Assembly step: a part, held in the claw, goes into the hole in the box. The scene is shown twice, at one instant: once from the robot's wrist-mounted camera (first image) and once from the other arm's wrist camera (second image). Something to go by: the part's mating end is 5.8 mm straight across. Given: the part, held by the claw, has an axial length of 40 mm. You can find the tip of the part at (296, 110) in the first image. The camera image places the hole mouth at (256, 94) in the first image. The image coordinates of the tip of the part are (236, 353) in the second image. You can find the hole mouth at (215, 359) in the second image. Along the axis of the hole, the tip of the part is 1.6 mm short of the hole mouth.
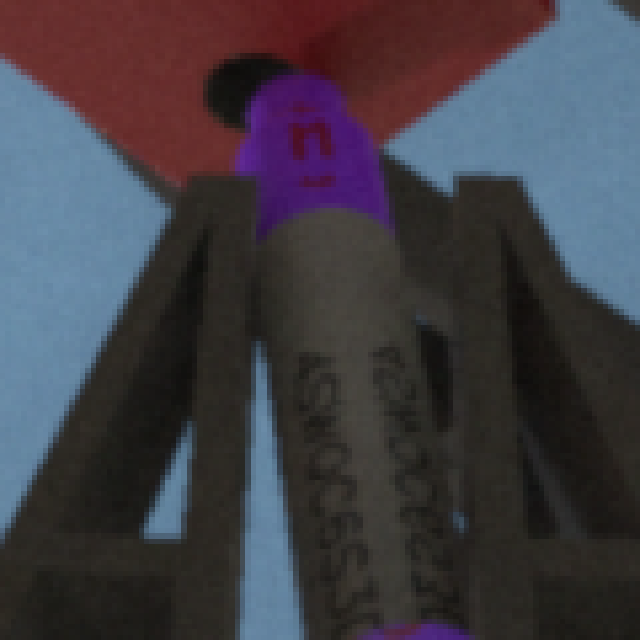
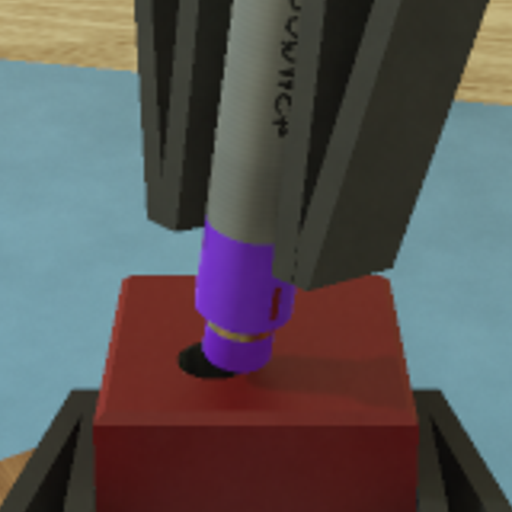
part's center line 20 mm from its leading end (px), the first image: (341, 360)
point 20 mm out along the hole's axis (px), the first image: (241, 350)
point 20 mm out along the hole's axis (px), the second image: (213, 143)
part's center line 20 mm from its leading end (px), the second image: (267, 142)
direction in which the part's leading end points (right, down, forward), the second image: [-0.13, 0.92, 0.36]
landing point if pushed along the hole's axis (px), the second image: (236, 369)
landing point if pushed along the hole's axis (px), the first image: (297, 92)
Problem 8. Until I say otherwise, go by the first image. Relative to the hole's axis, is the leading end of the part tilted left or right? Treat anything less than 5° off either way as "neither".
left
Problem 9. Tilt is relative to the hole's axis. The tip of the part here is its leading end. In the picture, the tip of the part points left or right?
left
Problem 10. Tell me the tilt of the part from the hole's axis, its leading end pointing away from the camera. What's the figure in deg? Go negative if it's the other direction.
3
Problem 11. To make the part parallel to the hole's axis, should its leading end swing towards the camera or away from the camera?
towards
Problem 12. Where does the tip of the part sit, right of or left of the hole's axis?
right
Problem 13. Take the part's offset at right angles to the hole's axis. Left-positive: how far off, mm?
-2.5 mm
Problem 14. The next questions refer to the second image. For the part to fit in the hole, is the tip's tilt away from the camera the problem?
Yes
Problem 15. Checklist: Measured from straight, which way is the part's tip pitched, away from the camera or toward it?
The tip is pitched 5° away from the camera.
